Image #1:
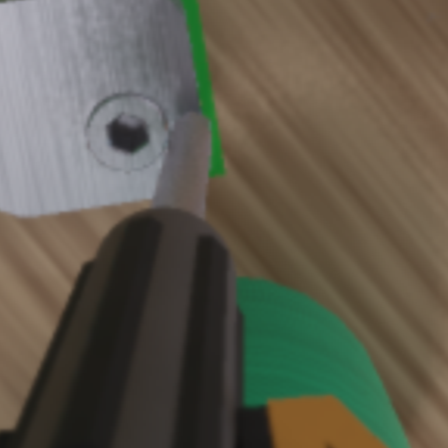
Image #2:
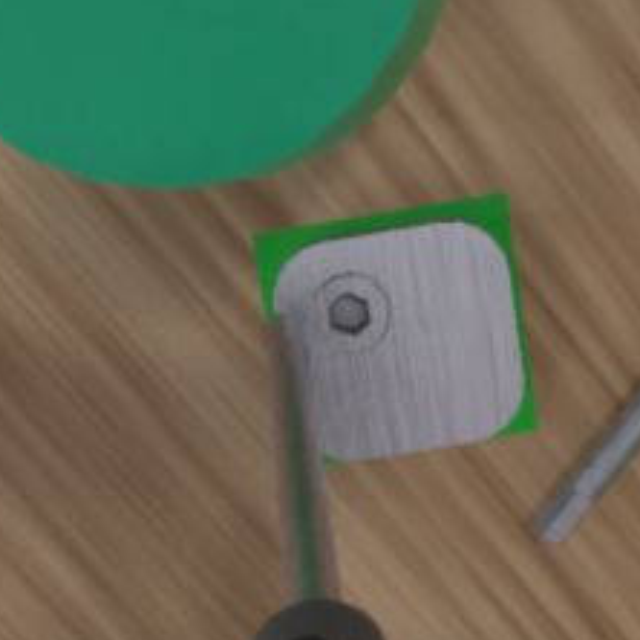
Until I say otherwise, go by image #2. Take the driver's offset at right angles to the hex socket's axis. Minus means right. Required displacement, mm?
-9.8 mm
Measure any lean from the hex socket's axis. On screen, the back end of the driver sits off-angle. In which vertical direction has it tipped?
Down
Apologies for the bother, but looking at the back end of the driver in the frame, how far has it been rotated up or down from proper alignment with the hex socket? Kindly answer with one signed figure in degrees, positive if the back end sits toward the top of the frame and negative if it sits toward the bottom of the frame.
-13°
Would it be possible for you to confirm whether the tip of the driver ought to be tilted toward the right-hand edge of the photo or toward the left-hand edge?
It ought to be tilted toward the right-hand edge.
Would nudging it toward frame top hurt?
No
